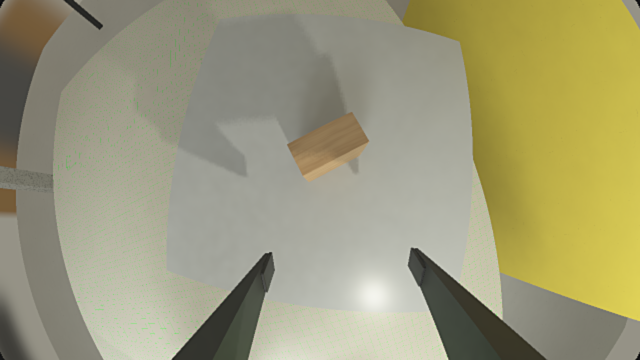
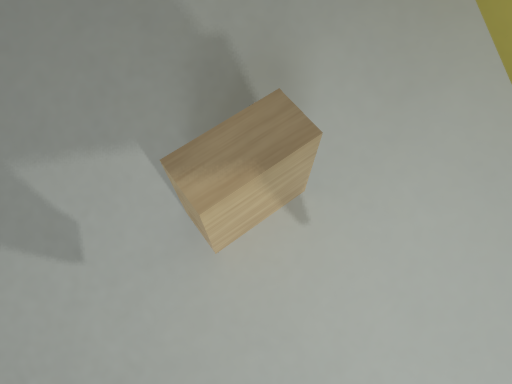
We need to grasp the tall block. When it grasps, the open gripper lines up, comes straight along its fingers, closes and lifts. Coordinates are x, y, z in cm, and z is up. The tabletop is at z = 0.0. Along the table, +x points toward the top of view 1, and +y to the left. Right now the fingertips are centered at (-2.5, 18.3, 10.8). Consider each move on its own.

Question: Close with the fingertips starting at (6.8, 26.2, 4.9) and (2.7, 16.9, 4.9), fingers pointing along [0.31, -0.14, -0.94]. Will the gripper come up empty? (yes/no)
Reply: yes

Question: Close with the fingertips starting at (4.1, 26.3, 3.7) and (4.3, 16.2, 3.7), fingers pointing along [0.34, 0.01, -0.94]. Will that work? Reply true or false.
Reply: false

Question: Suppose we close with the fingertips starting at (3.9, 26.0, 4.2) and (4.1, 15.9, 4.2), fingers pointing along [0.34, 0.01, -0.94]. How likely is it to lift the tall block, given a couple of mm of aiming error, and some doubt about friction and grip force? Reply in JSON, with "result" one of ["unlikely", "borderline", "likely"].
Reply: {"result": "unlikely"}
